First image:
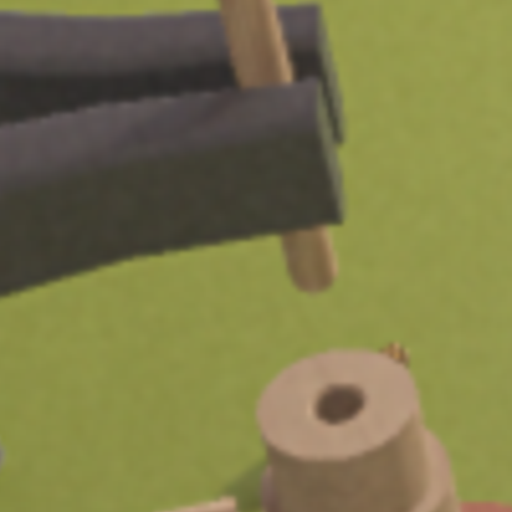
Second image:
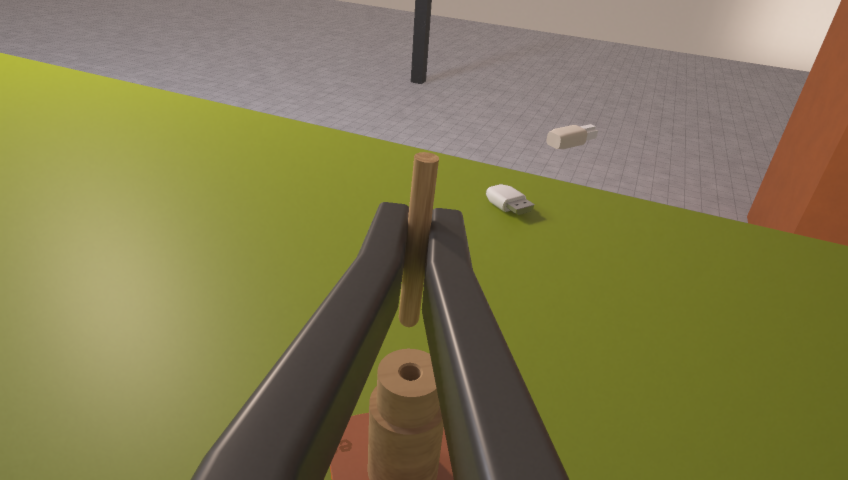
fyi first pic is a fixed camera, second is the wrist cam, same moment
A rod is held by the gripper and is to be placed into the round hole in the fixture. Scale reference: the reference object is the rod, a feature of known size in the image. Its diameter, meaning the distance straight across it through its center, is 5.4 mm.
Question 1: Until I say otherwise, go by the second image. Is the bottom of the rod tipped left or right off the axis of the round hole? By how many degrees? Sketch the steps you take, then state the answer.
Bottom at (408, 324)
30 mm back along its center line: (419, 225)
If it were straight, that would be at (415, 225)
The difference has a component of 3.8 px right
At about 4.33 px/mm, that's 3.8 / 4.33 = 0.9 mm
Its top leans asin(0.9 / 30) = 2° that way, so its bottom points left
So: Left, 2°
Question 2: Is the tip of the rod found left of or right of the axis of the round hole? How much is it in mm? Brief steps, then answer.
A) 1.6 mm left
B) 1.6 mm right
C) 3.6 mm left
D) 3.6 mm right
Bottom at (408, 324), round hole at (410, 371)
Gap along the axis ≈ 16.2 mm
Pushed straight in, it lands at (404, 369)
Its miss has a component of 5.7 px left
Scale that way ≈ 3.64 px/mm
Offset = 5.7 / 3.64 = 1.6 mm
So: A
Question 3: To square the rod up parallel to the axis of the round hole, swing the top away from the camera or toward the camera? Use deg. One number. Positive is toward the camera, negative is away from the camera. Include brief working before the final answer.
If it were straight, the rod would be seen about 49° from end-on
It's seen about 49° from end-on
Its top leans 49 - 49 = 0°
So: 0
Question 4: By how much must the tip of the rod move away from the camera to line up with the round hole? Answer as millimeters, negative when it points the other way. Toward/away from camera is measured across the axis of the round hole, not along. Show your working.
The second image: bottom at (408, 324), round hole at (410, 371)
The first image: bottom at (317, 287), round hole at (336, 403)
Let g be the gap along the axis, d the offset away from the second image's camera, and s the offset to the right in the second image
s ≈ -1.6 mm
In the second image it looks 11.8 mm out along the axis: 0.7 g + 0.71 d + 0.01 s = 11.8
In the first image it looks 0.9 mm across the axis (right is positive): 0.99 d - 0.14 s = 0.9
Solving: g = 16.2 mm, d = 0.7 mm
So: -0.7
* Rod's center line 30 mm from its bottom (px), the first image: (264, 78)
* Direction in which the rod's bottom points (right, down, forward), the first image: [0.05, 0.69, 0.72]
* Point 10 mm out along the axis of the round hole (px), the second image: (412, 344)
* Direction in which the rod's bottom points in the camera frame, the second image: [-0.10, 0.84, 0.53]
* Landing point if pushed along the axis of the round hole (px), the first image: (342, 393)
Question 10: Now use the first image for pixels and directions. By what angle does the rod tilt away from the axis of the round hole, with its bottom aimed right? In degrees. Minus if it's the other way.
1
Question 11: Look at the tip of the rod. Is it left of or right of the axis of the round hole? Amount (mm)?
Right, 0.8 mm
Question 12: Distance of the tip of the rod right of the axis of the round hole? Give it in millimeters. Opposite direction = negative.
0.8
